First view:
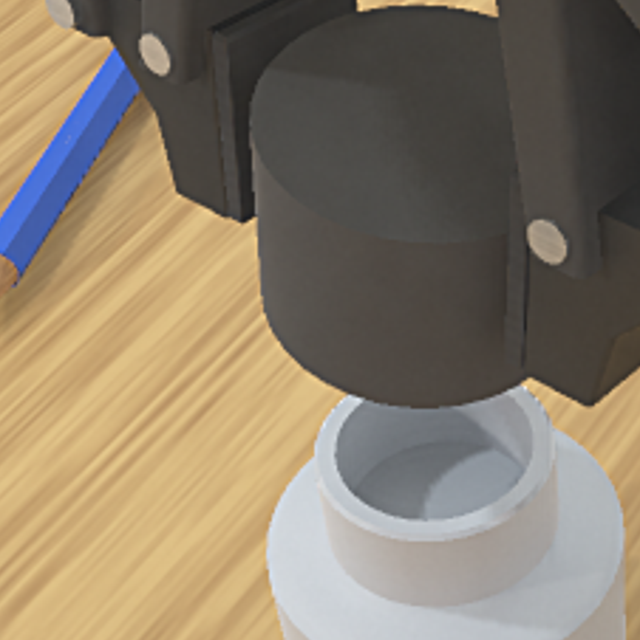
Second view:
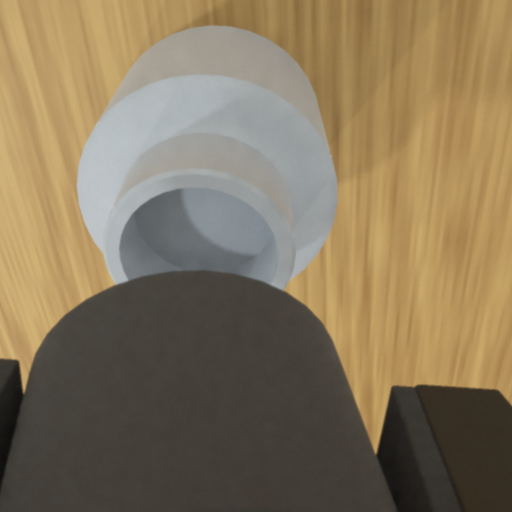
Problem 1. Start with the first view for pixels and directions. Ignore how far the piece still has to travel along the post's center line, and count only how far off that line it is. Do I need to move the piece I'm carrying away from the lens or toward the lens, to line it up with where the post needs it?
I need to move it away from the lens.
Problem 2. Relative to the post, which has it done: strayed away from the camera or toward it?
toward
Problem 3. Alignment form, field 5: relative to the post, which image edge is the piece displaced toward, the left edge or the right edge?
Right edge
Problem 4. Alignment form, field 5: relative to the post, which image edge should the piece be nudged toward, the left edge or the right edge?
Left edge
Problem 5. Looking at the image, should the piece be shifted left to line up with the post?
Yes
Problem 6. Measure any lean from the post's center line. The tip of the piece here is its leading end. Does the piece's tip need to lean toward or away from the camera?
It needs to lean toward the camera.
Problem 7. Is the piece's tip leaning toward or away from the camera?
It's leaning away from the camera.
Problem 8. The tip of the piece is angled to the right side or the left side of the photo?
It is angled to the left side.
